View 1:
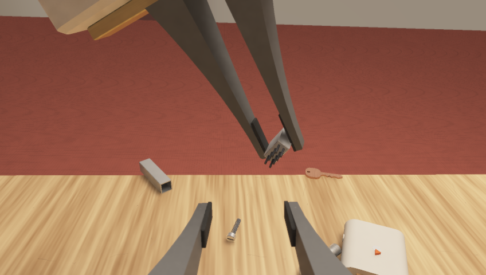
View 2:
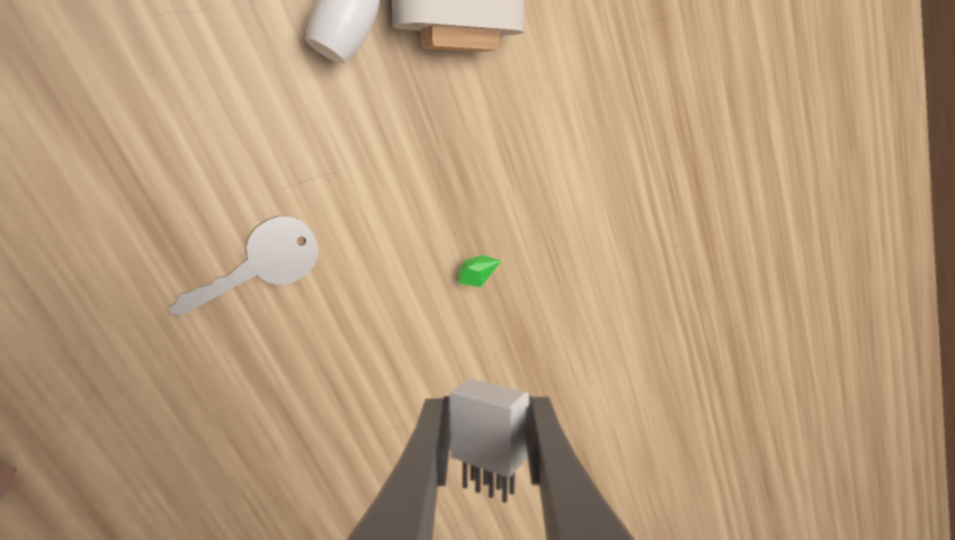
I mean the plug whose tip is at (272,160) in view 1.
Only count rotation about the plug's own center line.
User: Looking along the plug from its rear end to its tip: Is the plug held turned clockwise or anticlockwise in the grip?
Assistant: Clockwise
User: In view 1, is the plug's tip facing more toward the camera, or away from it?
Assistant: Toward
